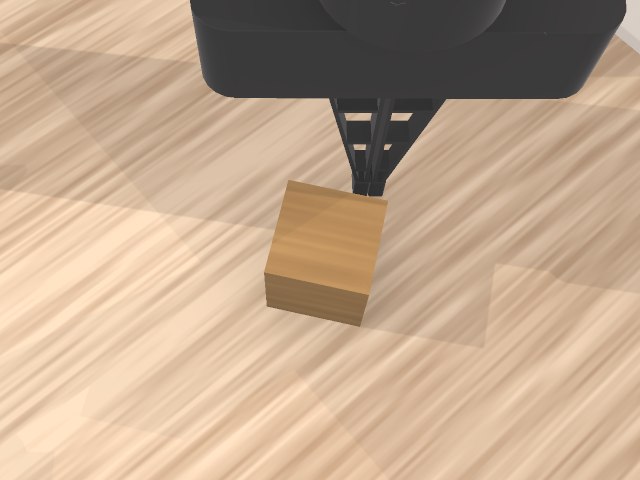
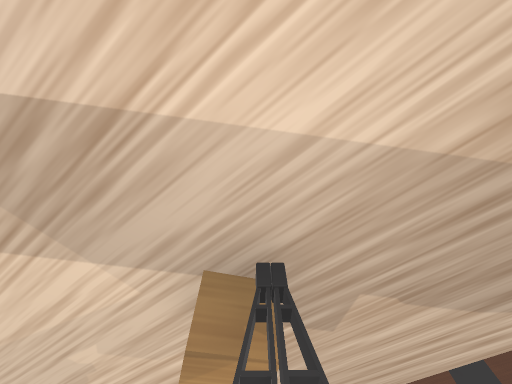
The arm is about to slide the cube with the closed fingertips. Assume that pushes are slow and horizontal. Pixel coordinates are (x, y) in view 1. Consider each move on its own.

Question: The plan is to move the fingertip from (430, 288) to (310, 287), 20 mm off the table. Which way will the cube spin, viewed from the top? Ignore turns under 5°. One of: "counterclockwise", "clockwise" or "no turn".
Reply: clockwise

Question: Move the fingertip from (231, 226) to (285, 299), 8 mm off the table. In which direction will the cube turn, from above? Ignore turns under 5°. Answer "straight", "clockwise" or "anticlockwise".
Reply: anticlockwise

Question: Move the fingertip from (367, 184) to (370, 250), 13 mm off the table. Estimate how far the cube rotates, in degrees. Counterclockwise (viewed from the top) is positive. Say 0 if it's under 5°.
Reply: -22

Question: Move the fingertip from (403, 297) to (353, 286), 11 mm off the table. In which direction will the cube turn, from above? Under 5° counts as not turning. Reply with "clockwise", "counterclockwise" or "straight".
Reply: clockwise
